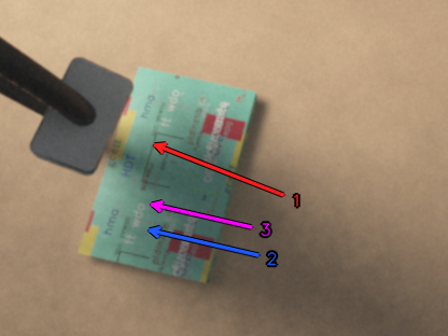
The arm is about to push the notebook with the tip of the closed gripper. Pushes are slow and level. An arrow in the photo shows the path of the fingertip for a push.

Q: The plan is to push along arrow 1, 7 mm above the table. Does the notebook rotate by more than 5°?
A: Yes

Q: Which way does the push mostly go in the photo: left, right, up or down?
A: left

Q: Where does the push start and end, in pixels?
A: From (282, 194) to (155, 145)
